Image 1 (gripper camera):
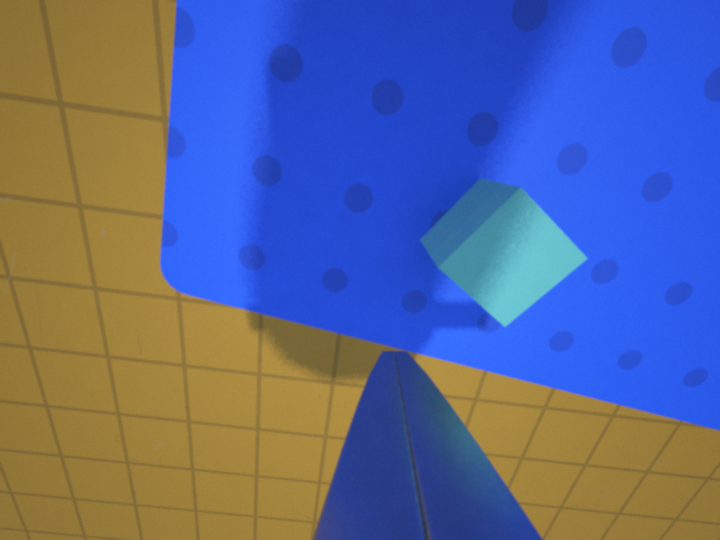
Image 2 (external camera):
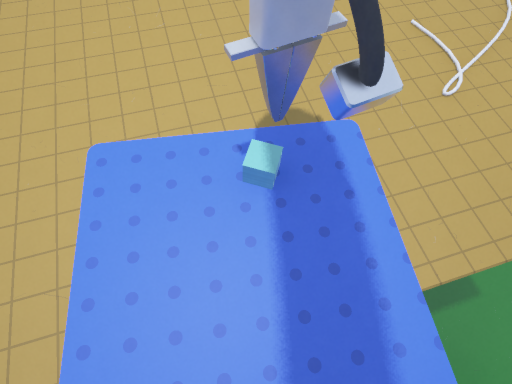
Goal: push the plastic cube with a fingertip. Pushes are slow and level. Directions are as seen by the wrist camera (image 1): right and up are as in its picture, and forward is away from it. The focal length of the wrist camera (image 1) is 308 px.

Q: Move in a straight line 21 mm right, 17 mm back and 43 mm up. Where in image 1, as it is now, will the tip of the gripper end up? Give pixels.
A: (467, 239)

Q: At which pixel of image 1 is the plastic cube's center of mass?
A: (491, 247)

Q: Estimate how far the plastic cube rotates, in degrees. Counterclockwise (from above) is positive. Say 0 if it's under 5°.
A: -39

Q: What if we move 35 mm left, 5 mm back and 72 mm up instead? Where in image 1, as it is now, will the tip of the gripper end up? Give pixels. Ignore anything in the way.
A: (296, 160)

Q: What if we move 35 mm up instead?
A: (393, 265)
